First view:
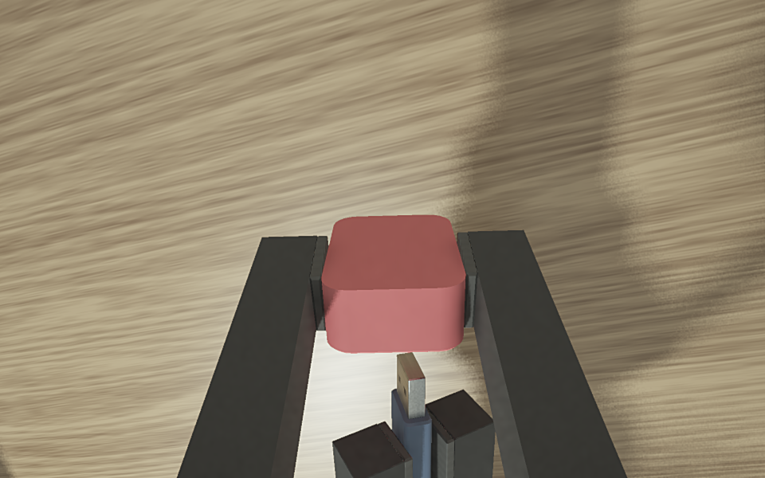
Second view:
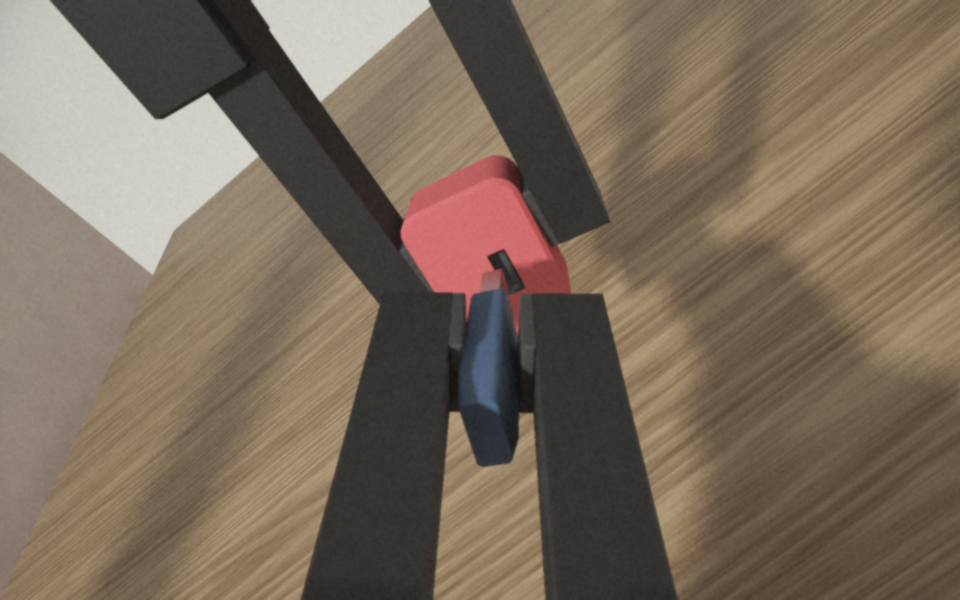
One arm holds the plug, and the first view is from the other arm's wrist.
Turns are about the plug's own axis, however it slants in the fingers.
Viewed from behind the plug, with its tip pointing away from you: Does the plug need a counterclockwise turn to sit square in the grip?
No
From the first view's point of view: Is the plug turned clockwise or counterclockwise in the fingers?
Clockwise
